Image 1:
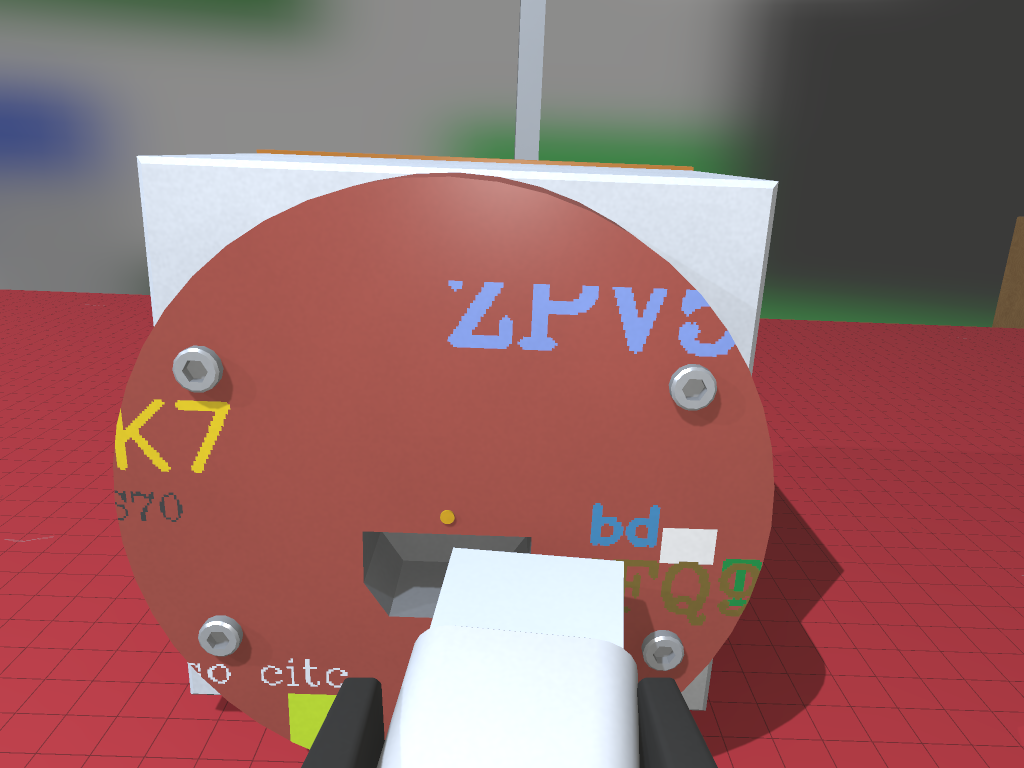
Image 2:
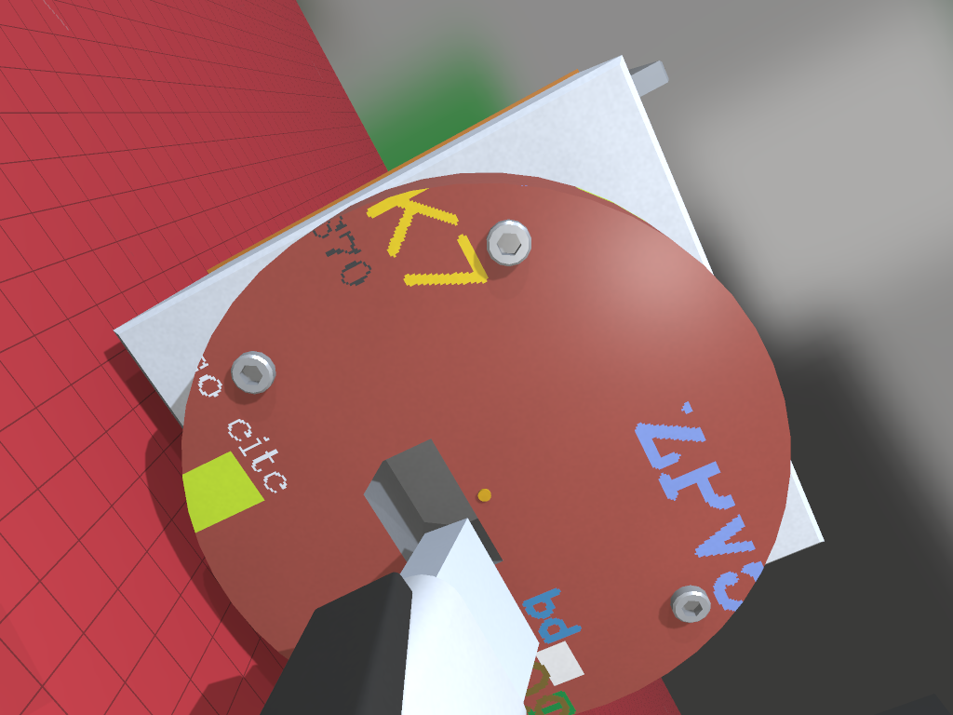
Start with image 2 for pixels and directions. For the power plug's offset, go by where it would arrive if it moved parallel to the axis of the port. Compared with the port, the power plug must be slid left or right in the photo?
Left
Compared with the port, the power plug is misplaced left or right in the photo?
Right
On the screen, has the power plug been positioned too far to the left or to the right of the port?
It has been positioned too far to the right.
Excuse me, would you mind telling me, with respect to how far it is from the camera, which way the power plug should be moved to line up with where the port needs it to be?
Nearer the camera
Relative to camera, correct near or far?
Near
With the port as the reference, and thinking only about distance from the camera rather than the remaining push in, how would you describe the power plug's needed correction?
Closer to the camera
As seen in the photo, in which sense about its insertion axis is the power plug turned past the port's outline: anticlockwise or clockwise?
anticlockwise
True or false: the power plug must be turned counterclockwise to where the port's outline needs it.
False
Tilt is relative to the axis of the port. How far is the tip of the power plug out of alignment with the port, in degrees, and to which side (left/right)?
14.4 degrees, right
